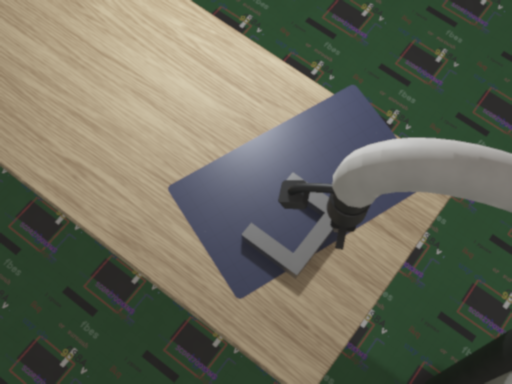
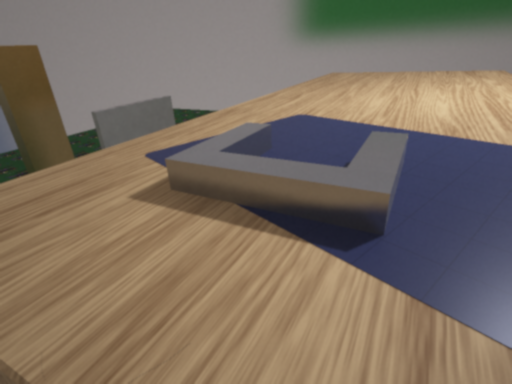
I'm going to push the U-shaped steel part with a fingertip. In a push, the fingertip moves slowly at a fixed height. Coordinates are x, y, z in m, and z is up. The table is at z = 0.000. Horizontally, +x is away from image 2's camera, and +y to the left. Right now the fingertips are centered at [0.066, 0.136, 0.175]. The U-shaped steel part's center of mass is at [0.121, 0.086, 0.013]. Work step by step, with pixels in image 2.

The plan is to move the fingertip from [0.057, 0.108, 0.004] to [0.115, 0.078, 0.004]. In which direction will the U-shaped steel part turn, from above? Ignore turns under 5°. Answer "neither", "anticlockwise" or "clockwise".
Center of mass: [286, 166]
Path: [261, 220] to [298, 179]
Looking along the push, its line passes 0.010 m right of the center of mass.
Pushing on the right turns it counterclockwise.
Answer: anticlockwise
